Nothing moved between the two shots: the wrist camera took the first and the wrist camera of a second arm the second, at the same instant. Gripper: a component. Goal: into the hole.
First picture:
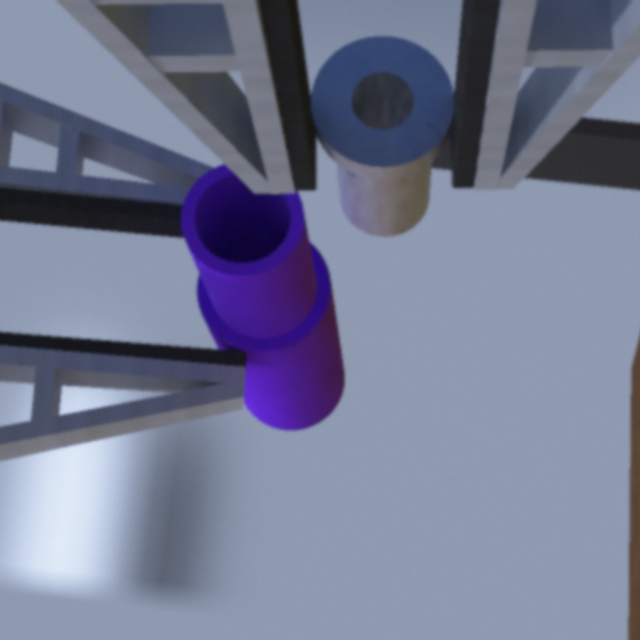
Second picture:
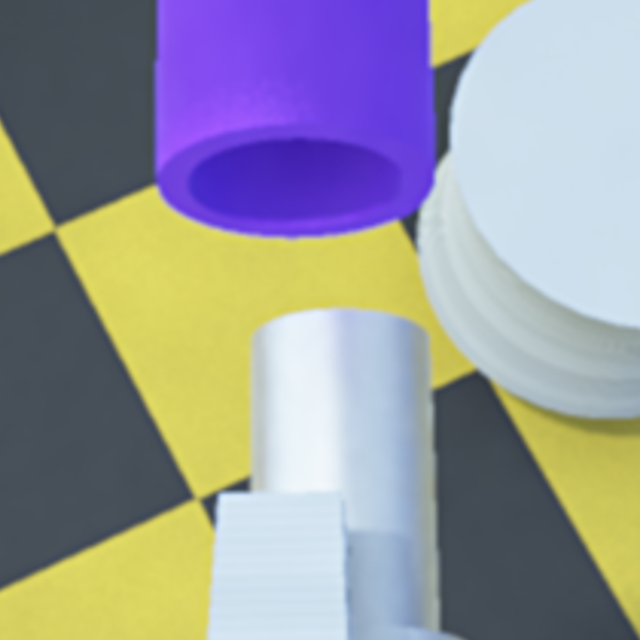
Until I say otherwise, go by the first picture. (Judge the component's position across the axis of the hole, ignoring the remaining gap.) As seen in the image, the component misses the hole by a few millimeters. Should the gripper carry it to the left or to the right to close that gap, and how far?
To the left, 12.8 mm
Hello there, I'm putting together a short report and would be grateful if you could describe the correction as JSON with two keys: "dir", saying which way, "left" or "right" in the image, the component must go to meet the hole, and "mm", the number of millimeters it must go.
{"dir": "left", "mm": 12.8}
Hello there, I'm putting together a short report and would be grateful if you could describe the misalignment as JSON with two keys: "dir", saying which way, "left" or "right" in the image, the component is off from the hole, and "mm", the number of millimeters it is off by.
{"dir": "right", "mm": 12.8}
